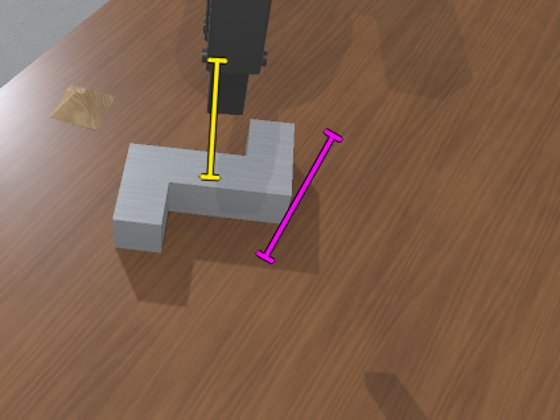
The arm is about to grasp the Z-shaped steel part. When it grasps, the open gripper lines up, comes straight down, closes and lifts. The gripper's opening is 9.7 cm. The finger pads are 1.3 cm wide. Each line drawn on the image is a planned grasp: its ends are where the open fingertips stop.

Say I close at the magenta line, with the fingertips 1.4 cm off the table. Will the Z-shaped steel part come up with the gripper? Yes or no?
No
